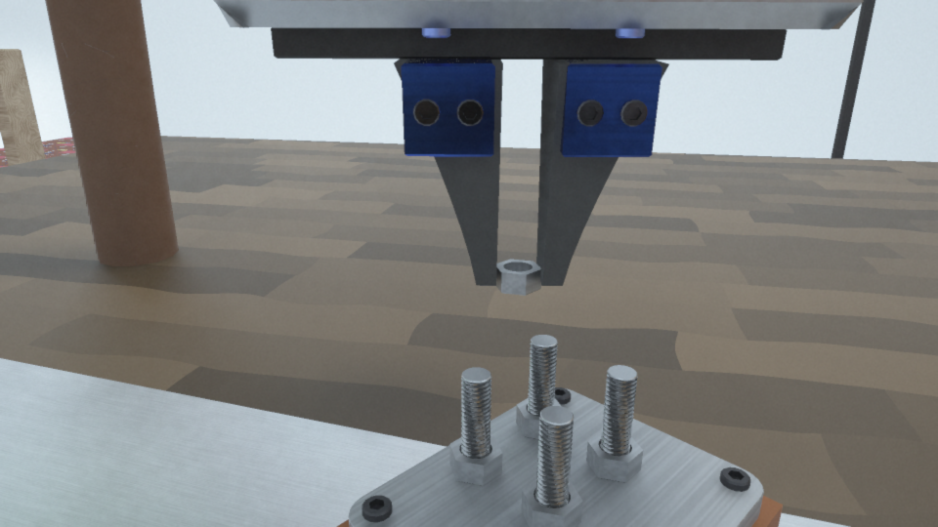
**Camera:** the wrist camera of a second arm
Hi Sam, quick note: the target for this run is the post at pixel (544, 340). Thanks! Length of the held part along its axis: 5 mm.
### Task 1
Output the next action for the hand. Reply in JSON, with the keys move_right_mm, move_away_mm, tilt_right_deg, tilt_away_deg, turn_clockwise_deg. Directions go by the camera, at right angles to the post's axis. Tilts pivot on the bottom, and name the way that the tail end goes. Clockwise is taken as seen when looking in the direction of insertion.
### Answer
{"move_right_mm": 6.4, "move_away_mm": -11.9, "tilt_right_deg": 0, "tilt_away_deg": 0, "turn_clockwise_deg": 0}

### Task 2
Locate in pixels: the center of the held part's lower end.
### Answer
[517, 287]

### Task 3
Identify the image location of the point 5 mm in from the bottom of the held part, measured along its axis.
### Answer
[517, 267]

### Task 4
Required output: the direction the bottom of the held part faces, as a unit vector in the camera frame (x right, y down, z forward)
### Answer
[0.00, 0.94, 0.33]

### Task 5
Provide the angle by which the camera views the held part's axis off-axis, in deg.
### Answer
68.5

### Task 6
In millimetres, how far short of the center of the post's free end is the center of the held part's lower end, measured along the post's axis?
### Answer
7.3 mm

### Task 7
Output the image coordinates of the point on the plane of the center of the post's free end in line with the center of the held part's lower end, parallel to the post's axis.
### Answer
[516, 316]

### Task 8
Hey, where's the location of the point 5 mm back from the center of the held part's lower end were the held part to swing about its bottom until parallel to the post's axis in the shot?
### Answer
[517, 267]
